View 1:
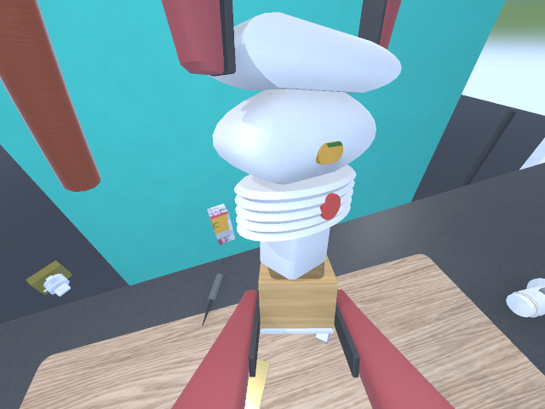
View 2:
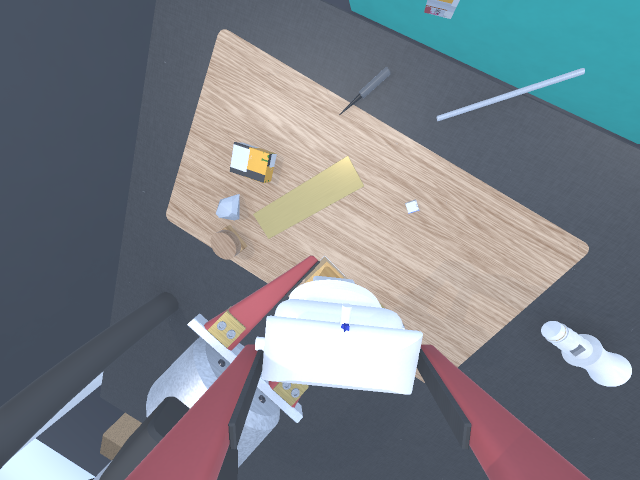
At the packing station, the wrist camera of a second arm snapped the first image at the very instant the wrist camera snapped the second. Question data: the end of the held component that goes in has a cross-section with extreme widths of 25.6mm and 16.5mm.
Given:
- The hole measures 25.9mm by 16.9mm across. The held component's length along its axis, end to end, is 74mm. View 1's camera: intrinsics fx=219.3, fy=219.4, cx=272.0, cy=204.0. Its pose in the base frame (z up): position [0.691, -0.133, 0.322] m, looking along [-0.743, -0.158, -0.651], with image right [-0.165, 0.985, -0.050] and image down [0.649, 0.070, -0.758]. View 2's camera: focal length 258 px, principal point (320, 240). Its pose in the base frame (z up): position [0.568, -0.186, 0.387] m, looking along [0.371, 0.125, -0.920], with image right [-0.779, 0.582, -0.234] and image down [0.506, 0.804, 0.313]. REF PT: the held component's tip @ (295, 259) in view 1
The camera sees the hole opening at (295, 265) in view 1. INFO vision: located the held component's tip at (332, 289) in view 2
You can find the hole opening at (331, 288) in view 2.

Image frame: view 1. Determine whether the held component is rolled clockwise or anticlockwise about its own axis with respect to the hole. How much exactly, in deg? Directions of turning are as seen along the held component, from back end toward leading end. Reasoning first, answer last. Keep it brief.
Across its leading end, its midline runs from (283, 250) to (310, 270)
Matched to the hole, that would run from (294, 248) to (297, 273)
So it's rolled about 39° anticlockwise
Final answer: anticlockwise, 39 degrees

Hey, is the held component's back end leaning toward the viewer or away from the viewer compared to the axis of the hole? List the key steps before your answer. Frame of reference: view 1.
If it were straight, the held component would be seen about 56° from end-on
It's seen about 51° from end-on
Its back end leans 56 - 51 = 5° toward the viewer, so its leading end points away from the viewer
Final answer: toward

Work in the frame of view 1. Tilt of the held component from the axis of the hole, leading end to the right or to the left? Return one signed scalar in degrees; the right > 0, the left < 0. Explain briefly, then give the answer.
Leading end at (295, 259)
50 mm back along its center line: (304, 130)
If it were straight, that would be at (298, 129)
The difference has a component of 6.4 px to the right
At about 3.15 px/mm, that's 6.4 / 3.15 = 2.0 mm
Its back end leans asin(2.0 / 50) = 2° that way, so its leading end points to the left
Final answer: -2
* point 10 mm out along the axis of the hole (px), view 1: (296, 244)
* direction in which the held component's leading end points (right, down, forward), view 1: [-0.01, 0.91, 0.42]
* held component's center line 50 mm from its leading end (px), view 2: (337, 330)
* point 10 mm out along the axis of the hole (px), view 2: (333, 292)
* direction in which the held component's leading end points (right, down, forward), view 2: [0.00, -0.17, 0.99]
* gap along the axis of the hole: 2.9 mm
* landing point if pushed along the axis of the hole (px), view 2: (331, 288)
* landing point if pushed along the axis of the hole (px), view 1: (295, 265)
